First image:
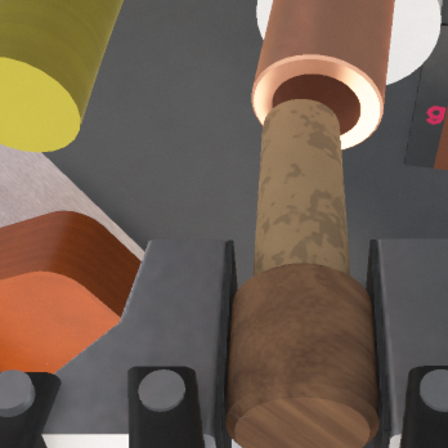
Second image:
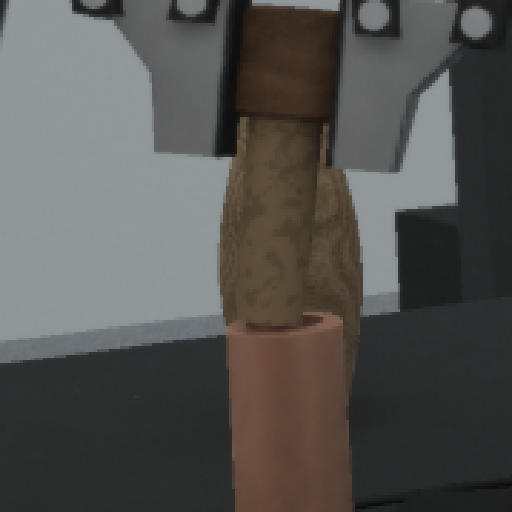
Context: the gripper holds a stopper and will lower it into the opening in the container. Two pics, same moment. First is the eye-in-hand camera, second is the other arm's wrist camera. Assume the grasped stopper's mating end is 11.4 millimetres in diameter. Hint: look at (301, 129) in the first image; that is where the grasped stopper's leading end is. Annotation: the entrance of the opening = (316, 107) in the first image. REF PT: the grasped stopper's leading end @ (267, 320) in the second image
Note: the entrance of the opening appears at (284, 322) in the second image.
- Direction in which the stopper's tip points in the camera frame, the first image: [0.01, -0.75, 0.66]
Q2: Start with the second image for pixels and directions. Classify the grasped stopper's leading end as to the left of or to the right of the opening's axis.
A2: Left
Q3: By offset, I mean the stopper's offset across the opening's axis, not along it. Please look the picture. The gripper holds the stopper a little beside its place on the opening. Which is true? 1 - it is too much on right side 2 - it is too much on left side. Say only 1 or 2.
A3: 2
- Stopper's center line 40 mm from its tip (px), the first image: (302, 376)
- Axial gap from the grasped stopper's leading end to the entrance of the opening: 1 mm
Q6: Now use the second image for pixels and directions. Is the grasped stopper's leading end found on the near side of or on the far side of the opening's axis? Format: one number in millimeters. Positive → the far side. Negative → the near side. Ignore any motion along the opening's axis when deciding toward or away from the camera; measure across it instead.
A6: -3
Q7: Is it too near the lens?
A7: Yes
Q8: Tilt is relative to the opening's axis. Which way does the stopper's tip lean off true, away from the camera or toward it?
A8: Toward
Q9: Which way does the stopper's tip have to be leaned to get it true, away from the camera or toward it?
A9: Away
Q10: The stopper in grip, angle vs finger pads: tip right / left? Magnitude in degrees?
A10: 0°
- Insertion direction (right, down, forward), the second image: [0.06, 1.00, -0.08]
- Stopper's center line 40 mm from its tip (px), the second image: (292, 54)
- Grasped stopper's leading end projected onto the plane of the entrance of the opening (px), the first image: (302, 124)
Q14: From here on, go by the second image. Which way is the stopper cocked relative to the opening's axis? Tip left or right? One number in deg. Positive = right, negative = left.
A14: -8
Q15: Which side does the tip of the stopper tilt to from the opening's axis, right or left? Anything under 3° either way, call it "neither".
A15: Left
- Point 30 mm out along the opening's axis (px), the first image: (285, 292)
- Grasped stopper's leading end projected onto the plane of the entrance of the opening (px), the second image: (267, 326)
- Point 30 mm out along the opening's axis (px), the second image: (274, 123)
